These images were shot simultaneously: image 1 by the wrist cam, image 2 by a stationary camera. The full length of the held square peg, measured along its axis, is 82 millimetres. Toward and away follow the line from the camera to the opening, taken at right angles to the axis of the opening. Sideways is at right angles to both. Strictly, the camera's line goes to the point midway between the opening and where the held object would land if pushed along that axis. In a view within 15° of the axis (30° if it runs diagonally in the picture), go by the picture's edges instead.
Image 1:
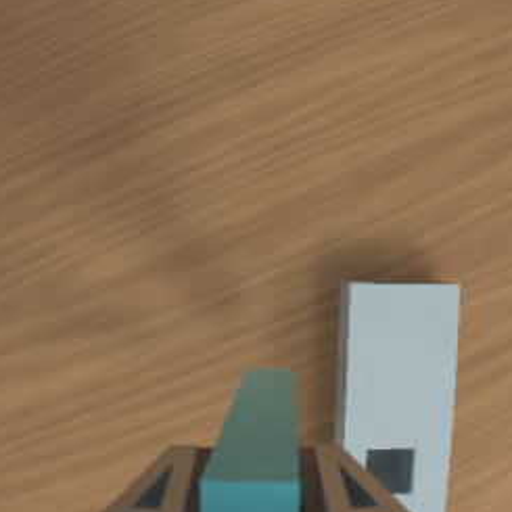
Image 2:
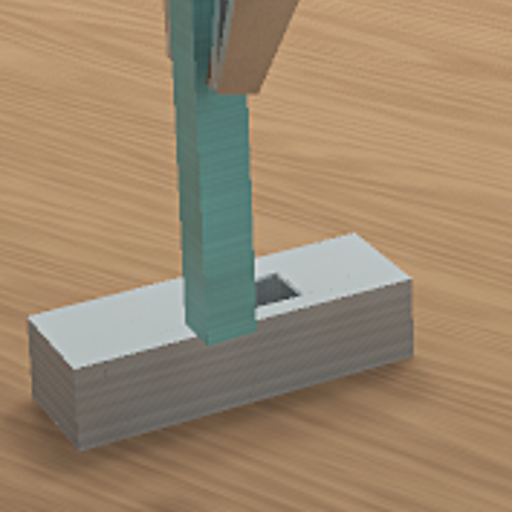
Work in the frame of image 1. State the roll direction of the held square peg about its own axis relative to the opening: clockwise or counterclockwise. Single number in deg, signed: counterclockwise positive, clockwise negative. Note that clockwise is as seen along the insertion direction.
+1.4
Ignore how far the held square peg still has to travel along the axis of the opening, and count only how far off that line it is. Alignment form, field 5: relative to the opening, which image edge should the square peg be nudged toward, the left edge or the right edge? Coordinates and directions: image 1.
Right edge
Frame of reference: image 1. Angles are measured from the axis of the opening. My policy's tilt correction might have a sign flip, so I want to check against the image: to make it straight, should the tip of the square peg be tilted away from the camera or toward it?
The tip should be tilted toward the camera.
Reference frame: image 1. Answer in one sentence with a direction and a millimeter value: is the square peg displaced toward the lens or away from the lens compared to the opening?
It is displaced 36 mm toward the lens.
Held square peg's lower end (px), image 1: [269, 392]
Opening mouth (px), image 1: [389, 472]
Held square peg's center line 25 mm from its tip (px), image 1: [266, 416]
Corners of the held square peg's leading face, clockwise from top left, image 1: [245, 369], [293, 369], [293, 415], [245, 415]
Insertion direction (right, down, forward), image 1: [0.01, 0.03, 1.00]
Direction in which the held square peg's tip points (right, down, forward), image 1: [0.05, 0.04, 1.00]
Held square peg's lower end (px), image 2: [221, 327]
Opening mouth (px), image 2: [263, 290]
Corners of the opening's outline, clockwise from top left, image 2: [225, 286], [276, 273], [300, 294], [249, 308]
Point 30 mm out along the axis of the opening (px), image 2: [257, 170]
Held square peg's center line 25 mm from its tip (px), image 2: [216, 222]
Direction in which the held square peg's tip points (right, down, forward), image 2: [0.00, 0.95, 0.31]
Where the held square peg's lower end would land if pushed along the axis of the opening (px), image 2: [223, 376]
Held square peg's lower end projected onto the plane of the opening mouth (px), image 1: [268, 383]
